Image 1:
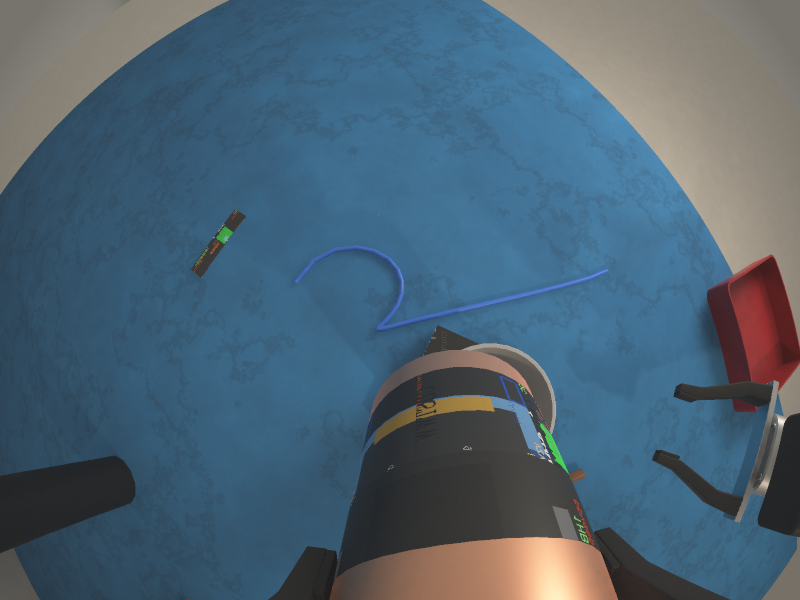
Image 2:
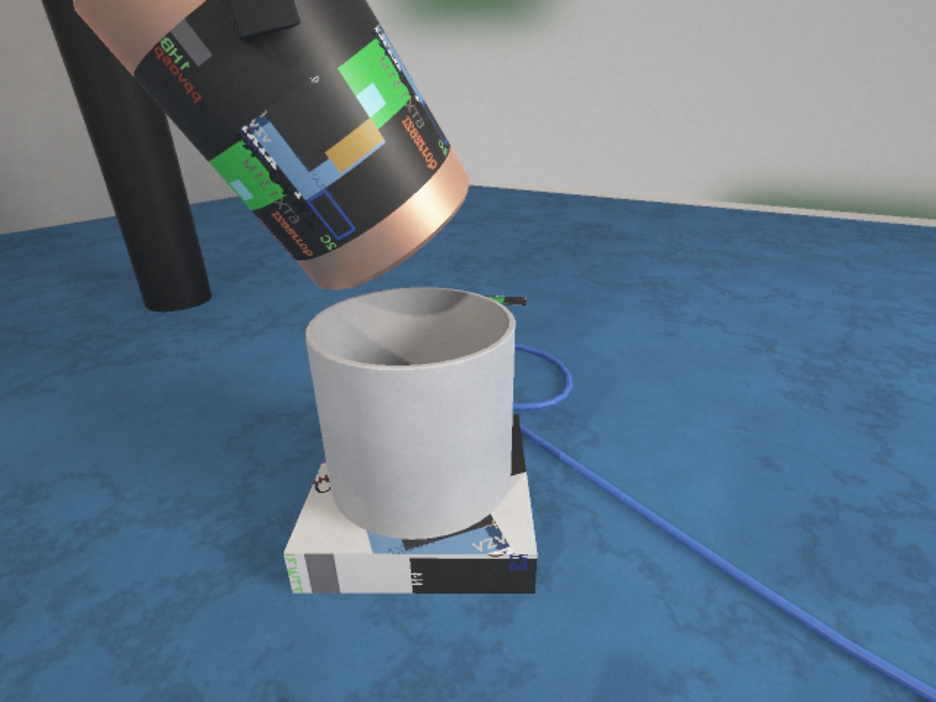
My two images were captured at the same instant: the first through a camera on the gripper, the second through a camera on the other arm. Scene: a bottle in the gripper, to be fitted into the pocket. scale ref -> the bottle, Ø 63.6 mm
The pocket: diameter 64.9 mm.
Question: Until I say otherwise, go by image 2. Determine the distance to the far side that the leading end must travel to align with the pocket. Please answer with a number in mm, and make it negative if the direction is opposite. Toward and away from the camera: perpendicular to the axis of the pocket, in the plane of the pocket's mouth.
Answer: -20.7
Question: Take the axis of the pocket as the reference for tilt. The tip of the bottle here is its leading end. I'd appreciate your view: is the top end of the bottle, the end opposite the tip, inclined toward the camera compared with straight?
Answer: Yes
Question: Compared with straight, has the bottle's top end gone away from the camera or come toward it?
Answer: Toward
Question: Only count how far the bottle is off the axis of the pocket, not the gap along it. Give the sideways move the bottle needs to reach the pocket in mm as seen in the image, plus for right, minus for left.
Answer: +4.2 mm
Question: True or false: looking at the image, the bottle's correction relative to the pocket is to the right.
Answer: True
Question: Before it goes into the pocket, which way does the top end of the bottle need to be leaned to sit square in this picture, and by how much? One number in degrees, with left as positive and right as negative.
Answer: -31°
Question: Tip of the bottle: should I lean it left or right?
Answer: Left.
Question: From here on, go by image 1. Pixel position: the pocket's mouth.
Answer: (490, 415)
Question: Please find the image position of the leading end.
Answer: (453, 419)
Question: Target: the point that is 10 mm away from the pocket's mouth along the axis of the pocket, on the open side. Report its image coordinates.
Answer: (495, 417)
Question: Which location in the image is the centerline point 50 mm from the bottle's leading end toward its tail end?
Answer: (463, 524)
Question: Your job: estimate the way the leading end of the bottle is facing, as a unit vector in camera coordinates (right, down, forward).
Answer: [0.06, -0.31, 0.95]
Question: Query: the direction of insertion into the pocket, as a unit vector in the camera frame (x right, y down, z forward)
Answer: [0.03, 0.23, 0.97]
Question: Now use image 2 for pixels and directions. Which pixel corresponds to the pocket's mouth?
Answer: (411, 320)
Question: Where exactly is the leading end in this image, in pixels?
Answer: (393, 231)
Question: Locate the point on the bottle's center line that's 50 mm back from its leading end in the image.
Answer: (294, 95)
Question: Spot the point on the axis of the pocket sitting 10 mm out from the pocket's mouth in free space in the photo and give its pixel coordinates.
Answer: (410, 292)
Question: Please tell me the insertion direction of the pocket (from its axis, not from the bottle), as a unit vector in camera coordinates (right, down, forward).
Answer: [0.01, 0.90, 0.44]
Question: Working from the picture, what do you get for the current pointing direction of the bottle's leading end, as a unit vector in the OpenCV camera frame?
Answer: [0.51, 0.68, 0.53]
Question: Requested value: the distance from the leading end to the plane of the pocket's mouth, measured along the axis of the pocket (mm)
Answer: 25.2 mm
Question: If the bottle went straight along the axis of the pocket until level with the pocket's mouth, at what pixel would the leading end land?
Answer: (398, 300)
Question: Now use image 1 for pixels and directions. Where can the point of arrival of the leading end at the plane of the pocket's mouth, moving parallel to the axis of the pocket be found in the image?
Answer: (446, 412)
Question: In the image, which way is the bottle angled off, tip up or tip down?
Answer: Tip up
